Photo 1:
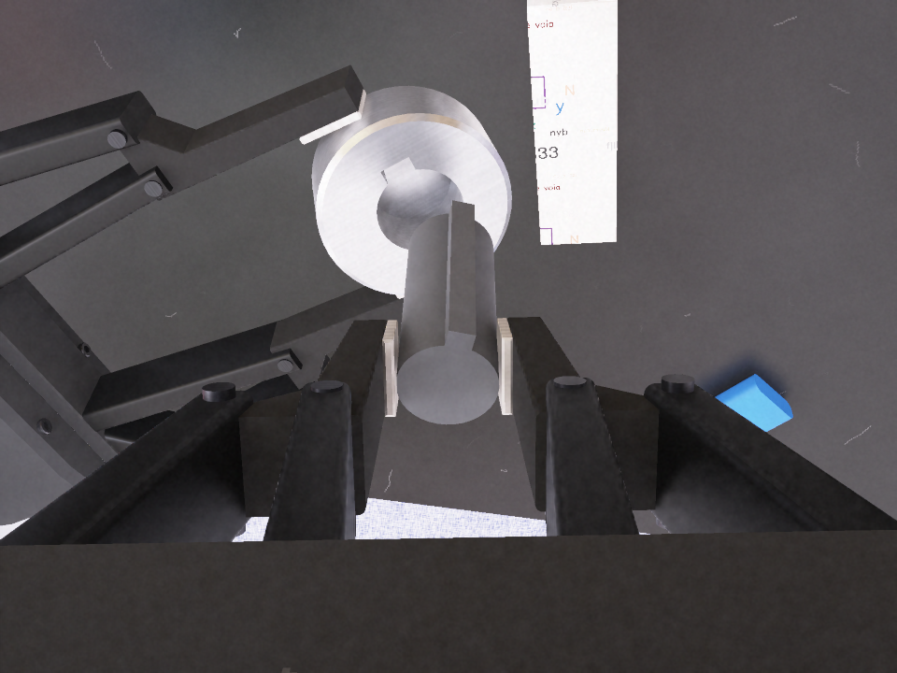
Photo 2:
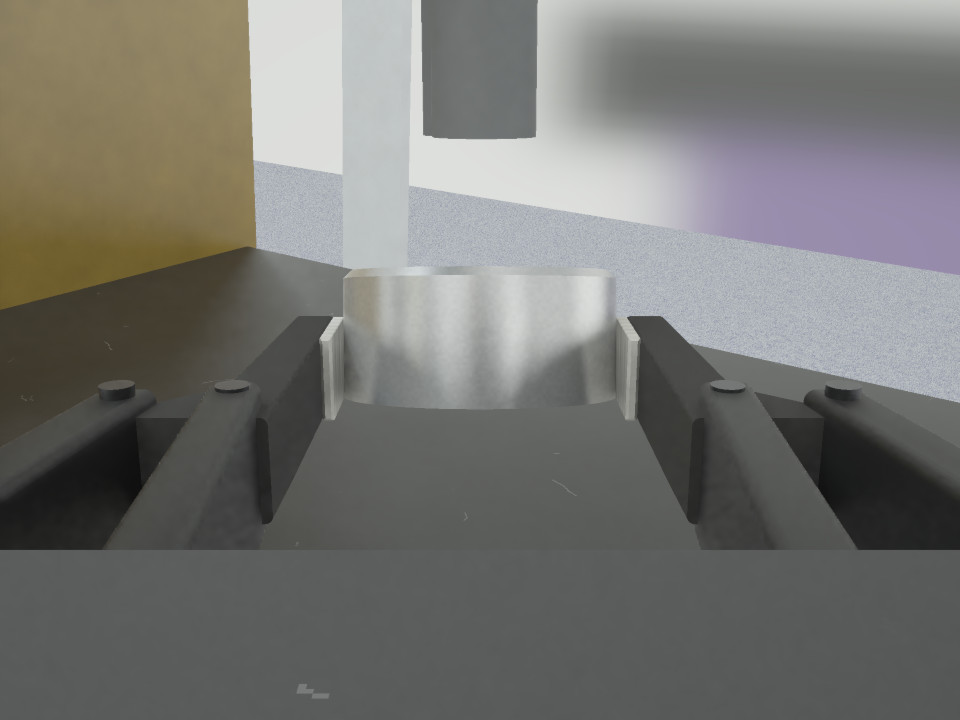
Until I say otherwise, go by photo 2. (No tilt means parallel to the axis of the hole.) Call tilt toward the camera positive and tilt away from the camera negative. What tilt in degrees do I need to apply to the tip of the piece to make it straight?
+11.9°

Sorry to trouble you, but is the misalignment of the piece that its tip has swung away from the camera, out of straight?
Yes

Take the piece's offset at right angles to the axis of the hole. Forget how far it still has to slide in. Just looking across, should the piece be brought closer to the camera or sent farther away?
closer

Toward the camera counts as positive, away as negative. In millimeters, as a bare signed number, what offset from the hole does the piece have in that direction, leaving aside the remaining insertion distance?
-3.6

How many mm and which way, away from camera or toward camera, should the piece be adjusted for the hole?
3.6 mm toward the camera.
